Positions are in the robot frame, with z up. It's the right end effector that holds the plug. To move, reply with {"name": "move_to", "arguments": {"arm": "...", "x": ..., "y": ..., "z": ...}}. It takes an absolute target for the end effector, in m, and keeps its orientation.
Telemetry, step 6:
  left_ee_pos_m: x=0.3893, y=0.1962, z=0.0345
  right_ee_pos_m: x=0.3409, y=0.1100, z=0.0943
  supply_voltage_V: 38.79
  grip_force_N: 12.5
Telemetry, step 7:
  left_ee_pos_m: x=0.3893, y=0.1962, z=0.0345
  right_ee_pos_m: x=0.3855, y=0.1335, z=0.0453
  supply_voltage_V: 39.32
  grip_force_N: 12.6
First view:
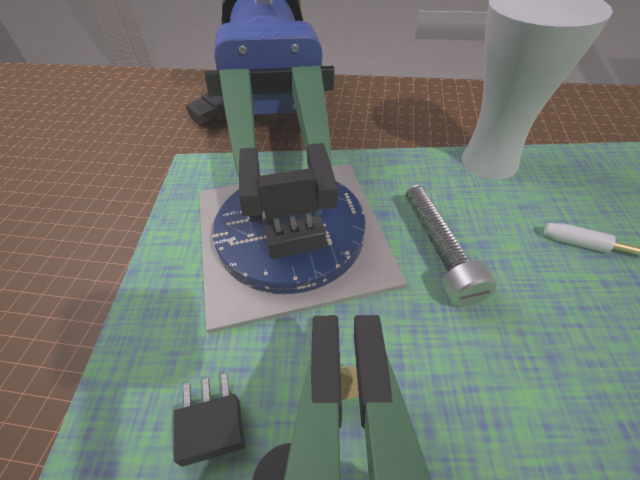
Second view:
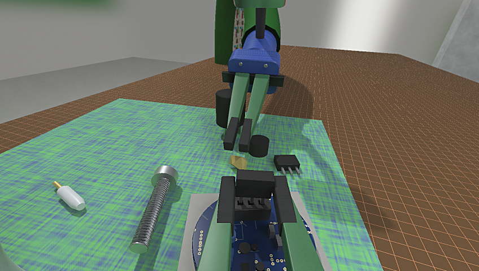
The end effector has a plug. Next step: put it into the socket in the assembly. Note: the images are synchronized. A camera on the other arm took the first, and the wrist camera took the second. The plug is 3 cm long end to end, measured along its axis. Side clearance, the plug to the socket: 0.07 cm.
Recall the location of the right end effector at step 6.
x=0.3409, y=0.1100, z=0.0943

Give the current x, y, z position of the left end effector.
x=0.3893, y=0.1962, z=0.0345

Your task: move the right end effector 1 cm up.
{"name": "move_to", "arguments": {"arm": "right", "x": 0.3855, "y": 0.1335, "z": 0.0553}}

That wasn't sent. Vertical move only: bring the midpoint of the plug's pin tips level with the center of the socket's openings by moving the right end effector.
{"name": "move_to", "arguments": {"arm": "right", "x": 0.3855, "y": 0.1335, "z": 0.0448}}
